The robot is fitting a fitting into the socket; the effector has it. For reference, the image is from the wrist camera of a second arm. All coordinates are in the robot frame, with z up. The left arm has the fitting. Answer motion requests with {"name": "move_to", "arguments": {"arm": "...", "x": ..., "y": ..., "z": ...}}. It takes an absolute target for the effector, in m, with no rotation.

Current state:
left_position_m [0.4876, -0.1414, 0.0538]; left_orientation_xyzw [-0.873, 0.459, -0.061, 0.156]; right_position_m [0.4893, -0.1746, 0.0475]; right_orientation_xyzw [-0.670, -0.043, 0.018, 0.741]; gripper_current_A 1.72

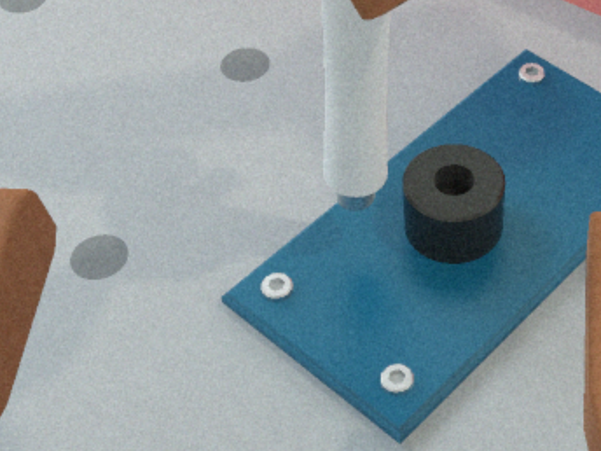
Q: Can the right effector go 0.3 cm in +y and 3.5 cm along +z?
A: {"name": "move_to", "arguments": {"arm": "right", "x": 0.4893, "y": -0.1716, "z": 0.0825}}
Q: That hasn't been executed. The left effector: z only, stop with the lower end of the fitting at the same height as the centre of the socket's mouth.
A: {"name": "move_to", "arguments": {"arm": "left", "x": 0.4876, "y": -0.1414, "z": 0.0534}}
